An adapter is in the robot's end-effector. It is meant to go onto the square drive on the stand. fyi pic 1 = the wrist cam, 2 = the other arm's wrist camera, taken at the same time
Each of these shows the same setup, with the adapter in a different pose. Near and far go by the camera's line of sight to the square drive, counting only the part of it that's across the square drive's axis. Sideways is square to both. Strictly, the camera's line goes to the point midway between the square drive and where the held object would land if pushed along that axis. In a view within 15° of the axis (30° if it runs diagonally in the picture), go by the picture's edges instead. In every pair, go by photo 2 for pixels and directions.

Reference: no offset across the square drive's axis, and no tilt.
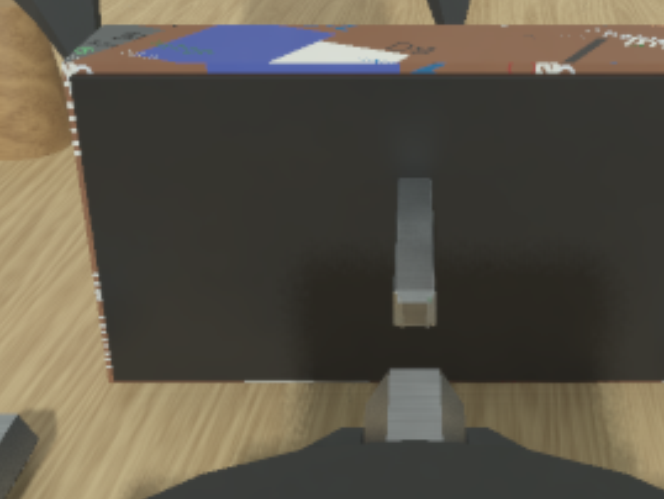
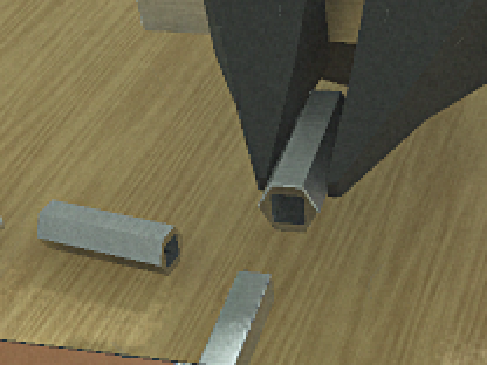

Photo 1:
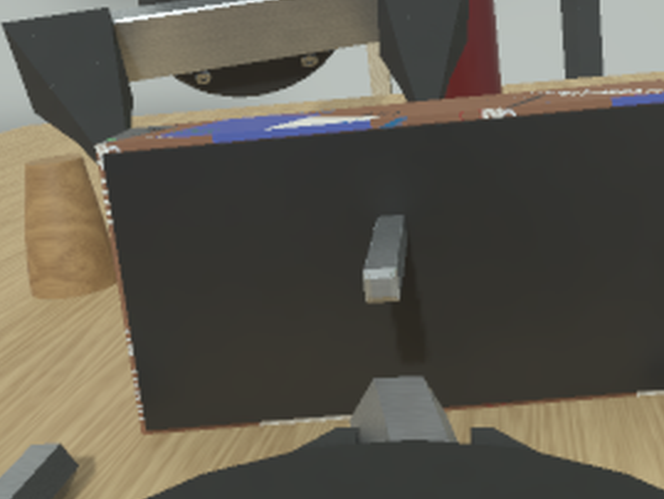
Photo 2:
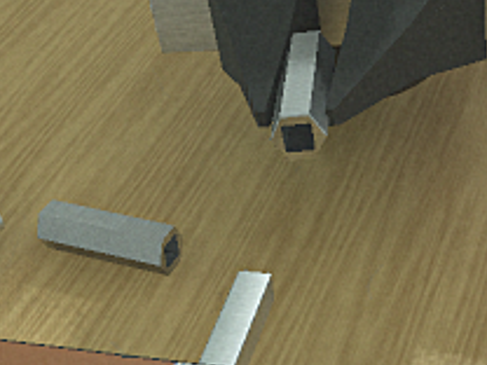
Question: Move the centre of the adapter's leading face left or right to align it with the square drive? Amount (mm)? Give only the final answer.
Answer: 3.8 mm right
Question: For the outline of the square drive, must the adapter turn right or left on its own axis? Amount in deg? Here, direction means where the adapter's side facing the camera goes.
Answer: 6° right
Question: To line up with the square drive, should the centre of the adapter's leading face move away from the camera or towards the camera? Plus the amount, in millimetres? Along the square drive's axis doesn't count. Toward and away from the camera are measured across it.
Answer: 3.9 mm towards
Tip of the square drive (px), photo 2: (258, 281)
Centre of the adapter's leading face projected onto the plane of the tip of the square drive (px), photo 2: (232, 287)
